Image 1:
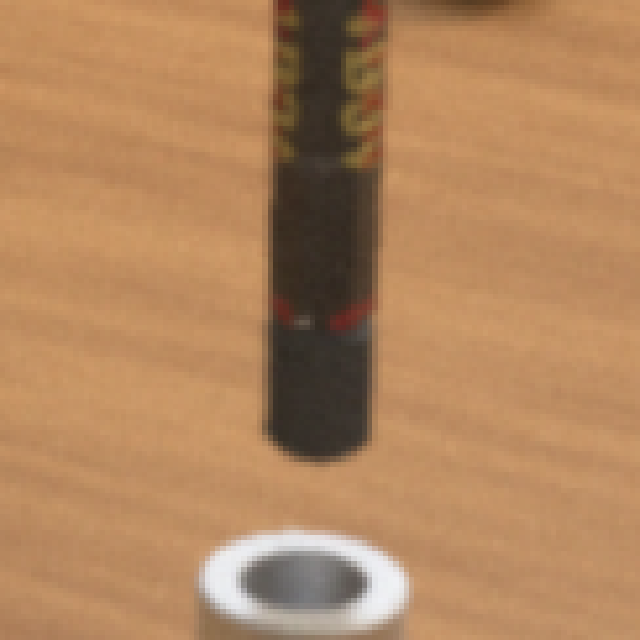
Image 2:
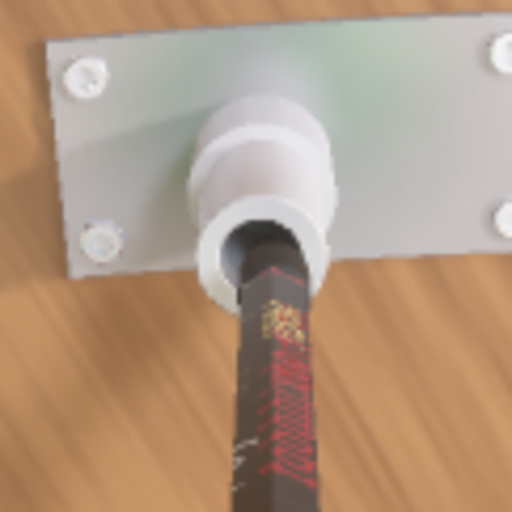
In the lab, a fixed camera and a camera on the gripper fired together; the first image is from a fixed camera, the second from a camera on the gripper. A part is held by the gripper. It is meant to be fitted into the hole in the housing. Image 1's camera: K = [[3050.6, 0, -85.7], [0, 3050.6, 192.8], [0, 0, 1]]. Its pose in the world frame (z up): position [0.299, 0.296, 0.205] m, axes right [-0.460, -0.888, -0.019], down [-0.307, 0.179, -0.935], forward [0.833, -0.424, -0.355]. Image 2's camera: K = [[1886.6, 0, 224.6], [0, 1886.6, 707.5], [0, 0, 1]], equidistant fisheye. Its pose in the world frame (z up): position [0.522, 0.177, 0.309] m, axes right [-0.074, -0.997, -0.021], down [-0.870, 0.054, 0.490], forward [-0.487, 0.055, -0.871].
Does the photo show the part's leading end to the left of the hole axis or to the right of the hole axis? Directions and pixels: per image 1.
Right
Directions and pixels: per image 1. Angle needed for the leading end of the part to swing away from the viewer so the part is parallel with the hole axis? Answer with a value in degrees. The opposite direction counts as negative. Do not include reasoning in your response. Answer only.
0.0
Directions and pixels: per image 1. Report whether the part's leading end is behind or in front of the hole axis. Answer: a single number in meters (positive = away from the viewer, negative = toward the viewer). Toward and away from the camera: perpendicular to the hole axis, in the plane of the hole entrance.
0.002
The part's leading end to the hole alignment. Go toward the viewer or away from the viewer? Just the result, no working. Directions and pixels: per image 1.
Toward
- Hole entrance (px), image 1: (303, 579)
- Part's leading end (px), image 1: (317, 445)
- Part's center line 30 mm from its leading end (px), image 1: (329, 52)
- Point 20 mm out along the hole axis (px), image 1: (310, 328)
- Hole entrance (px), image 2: (260, 259)
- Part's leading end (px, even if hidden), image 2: (274, 274)
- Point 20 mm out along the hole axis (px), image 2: (260, 310)
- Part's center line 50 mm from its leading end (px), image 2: (276, 437)
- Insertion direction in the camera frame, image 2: [0.02, -0.49, 0.87]
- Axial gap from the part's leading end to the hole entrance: 0.010 m
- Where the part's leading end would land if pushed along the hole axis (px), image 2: (274, 250)
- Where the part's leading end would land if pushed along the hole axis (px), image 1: (313, 568)
